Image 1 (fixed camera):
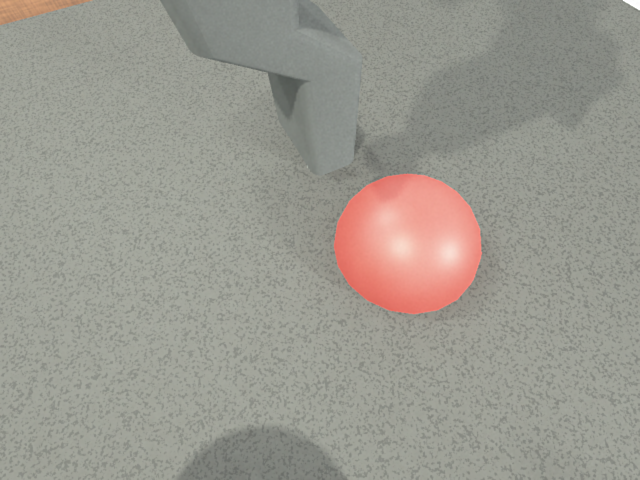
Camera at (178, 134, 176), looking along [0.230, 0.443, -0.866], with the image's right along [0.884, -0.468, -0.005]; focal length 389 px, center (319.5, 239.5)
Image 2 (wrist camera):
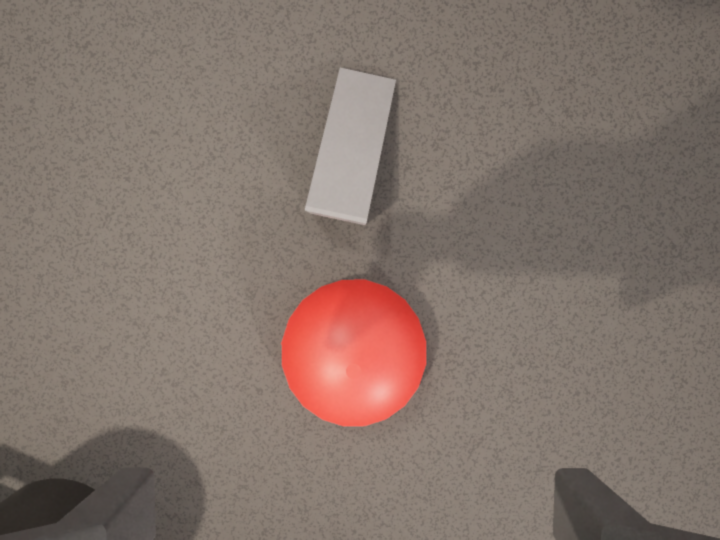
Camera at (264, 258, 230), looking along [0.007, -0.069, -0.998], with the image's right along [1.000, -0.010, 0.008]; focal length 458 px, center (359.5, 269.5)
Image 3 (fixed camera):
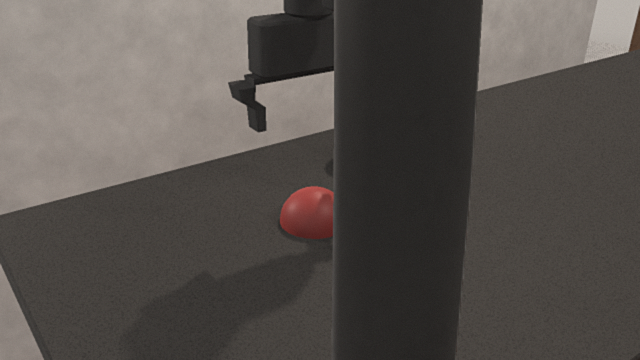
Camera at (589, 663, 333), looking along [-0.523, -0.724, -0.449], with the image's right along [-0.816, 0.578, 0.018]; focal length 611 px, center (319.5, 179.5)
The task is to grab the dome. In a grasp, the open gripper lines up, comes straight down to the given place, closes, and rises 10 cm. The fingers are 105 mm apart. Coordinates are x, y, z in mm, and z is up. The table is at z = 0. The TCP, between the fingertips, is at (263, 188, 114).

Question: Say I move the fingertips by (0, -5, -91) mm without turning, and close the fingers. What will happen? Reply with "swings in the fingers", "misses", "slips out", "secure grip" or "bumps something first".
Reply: slips out
